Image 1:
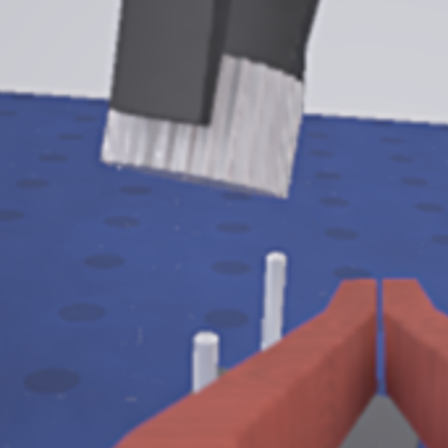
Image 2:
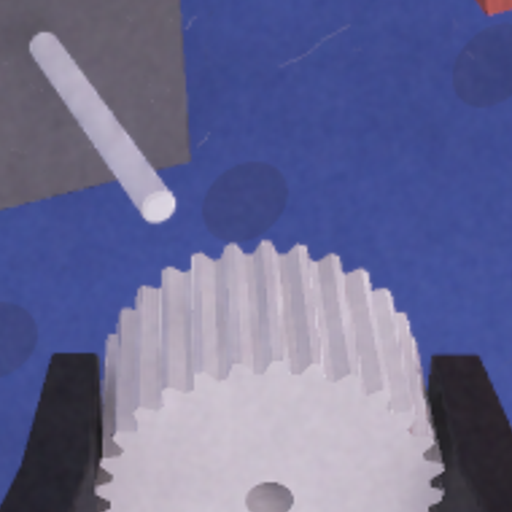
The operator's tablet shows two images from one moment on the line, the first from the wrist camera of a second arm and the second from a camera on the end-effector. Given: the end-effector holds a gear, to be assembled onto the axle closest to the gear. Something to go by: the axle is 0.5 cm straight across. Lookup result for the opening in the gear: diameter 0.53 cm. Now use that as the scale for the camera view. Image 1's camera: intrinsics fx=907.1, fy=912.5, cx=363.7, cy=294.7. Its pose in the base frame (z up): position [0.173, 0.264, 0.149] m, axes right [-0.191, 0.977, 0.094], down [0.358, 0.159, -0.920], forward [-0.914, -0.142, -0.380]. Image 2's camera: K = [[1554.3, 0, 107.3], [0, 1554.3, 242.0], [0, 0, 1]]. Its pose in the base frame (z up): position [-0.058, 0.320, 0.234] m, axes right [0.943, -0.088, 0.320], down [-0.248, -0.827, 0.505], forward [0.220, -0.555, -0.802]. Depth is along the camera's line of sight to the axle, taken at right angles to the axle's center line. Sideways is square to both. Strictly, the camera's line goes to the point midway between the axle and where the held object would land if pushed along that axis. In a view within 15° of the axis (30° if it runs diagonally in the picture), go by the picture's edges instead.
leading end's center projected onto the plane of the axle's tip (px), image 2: [159, 230]
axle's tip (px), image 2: [159, 208]
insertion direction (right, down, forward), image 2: [-0.32, -0.50, 0.80]
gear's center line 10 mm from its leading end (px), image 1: [204, 132]
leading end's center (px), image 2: [259, 373]
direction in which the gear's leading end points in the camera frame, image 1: [-0.18, 0.98, 0.04]
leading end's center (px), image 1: [195, 179]
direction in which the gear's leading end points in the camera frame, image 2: [0.03, -0.54, 0.84]
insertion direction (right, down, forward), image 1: [-0.09, 0.92, 0.38]

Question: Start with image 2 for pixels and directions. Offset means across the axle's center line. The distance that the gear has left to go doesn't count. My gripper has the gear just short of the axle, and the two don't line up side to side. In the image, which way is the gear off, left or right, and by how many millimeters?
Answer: Left, 1.8 mm

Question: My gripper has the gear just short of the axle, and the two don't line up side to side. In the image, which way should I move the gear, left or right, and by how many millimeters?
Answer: Right, 1.8 mm
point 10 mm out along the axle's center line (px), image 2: [185, 245]

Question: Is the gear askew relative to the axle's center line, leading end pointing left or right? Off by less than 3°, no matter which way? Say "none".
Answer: right

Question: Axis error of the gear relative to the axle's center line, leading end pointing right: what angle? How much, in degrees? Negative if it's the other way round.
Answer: 18
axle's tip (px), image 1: [206, 336]

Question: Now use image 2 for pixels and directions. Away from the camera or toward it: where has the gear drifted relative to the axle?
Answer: Away from it

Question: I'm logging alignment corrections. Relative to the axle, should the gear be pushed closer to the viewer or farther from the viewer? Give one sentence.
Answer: It should be pushed closer to the viewer.
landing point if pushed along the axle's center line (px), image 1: [192, 333]

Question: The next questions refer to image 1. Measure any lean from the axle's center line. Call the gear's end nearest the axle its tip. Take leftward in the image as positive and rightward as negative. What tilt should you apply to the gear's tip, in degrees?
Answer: -8°

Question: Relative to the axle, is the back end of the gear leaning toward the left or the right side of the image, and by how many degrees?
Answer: Toward the right side, 8 degrees
